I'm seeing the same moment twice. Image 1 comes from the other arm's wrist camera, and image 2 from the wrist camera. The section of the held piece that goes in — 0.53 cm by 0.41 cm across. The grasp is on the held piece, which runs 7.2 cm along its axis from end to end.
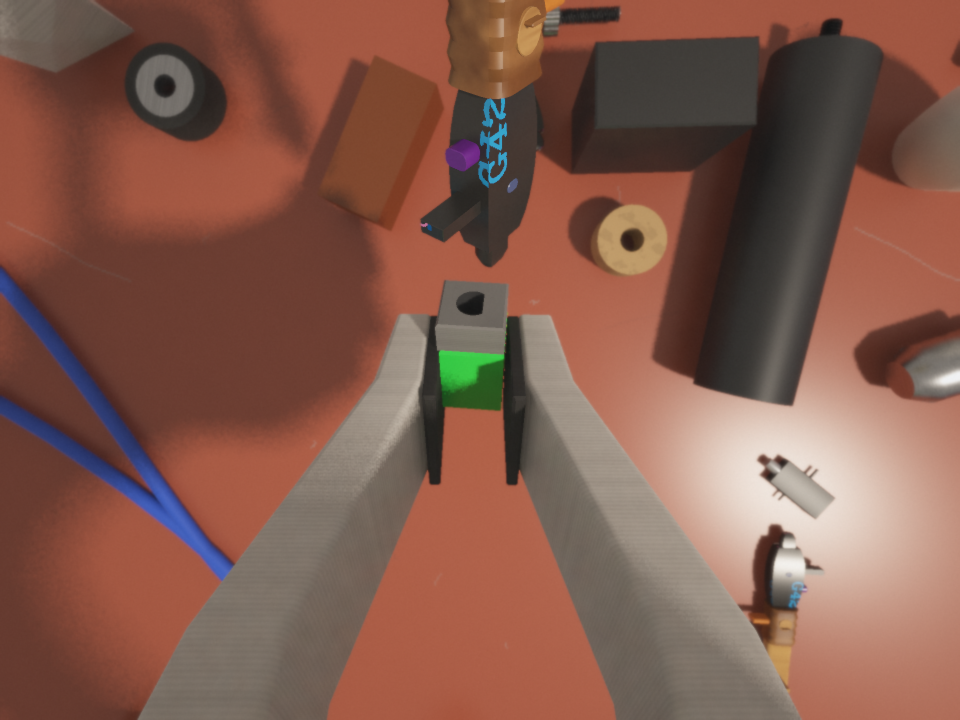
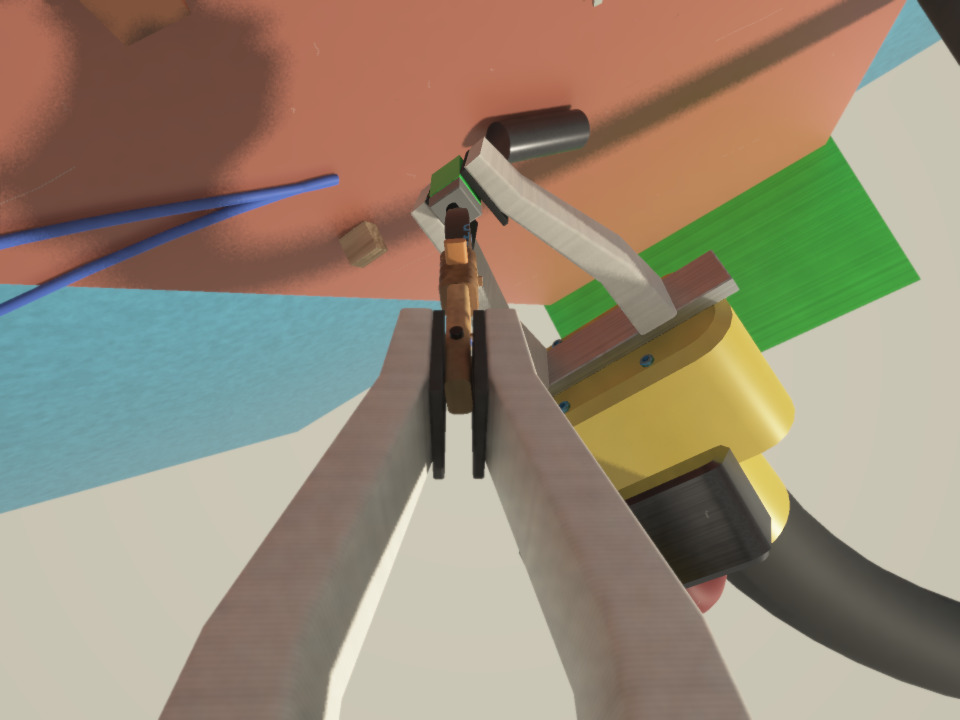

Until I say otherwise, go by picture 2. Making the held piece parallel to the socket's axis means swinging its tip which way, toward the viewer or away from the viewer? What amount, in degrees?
0.0°
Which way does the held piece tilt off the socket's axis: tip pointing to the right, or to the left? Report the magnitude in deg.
0.0°
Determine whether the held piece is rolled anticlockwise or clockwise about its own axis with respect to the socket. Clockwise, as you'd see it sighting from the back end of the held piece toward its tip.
Clockwise
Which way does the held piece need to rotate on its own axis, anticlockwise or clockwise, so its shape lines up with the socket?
Anticlockwise
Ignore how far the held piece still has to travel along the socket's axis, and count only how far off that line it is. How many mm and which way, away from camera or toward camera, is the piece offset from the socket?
3.3 mm toward the camera.
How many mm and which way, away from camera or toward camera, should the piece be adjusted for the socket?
3.3 mm away from the camera.
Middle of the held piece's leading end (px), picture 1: (491, 260)
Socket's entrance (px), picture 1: (473, 303)
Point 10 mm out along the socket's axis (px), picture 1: (472, 256)
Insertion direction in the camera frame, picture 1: [0.00, 0.64, 0.77]
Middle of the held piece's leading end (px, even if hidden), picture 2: (459, 213)
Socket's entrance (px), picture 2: (455, 211)
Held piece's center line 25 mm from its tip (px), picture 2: (459, 260)
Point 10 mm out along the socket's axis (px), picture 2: (455, 227)
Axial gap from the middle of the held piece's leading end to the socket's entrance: 7.7 mm
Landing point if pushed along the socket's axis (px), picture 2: (459, 200)
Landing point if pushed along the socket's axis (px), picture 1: (491, 295)
